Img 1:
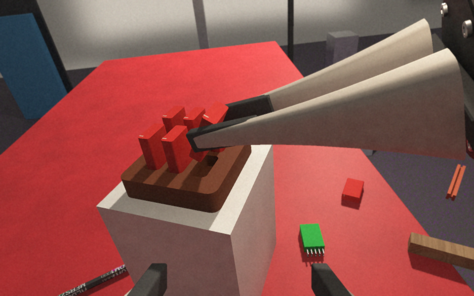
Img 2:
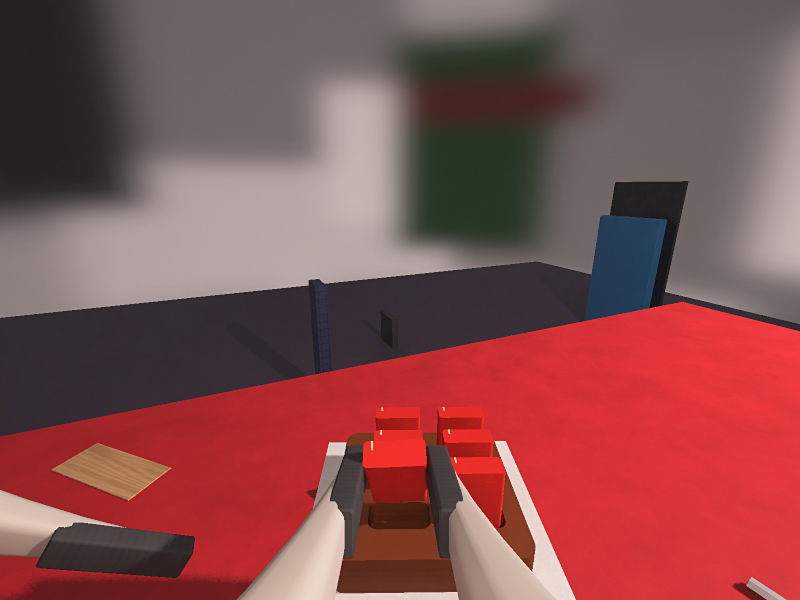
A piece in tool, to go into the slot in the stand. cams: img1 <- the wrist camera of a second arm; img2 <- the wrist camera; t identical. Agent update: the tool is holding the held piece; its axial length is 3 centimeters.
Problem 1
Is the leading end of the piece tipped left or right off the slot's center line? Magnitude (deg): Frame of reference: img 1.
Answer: Left, 22 degrees

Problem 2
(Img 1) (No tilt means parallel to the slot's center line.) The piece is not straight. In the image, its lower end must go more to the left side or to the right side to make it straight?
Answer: right

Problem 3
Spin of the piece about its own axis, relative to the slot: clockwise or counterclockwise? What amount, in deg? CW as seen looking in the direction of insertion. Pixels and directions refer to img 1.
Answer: Clockwise, 1 degree

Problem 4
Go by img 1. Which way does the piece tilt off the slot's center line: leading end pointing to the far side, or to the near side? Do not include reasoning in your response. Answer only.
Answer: Far side

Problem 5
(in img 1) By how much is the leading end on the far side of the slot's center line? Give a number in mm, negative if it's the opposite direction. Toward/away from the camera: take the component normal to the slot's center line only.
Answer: 0.3

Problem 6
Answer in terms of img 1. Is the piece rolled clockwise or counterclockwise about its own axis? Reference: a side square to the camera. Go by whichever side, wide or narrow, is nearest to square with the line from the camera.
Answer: Clockwise
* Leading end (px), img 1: [201, 149]
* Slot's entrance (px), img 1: [204, 165]
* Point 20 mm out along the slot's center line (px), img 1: [198, 137]
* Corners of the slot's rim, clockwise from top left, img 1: [203, 154], [219, 156], [205, 177], [187, 175]
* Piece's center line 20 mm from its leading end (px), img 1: [210, 126]
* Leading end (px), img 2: [399, 489]
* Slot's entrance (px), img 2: [399, 515]
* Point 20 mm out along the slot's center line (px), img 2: [399, 469]
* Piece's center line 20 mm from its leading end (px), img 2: [396, 467]
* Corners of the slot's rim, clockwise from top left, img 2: [369, 502], [428, 502], [431, 528], [367, 529]
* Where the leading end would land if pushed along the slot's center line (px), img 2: [399, 515]
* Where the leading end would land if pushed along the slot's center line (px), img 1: [204, 165]
